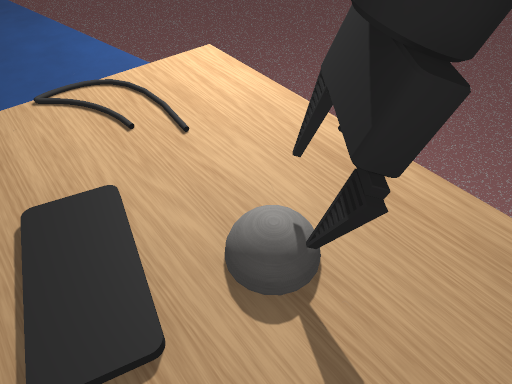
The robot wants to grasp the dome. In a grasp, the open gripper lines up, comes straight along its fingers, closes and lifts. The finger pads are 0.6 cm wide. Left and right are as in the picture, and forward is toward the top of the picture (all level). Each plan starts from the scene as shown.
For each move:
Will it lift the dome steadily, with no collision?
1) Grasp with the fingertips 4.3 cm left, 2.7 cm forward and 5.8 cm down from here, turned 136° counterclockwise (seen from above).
No.
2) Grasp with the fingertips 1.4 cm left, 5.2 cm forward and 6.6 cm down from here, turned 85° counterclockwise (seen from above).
No.
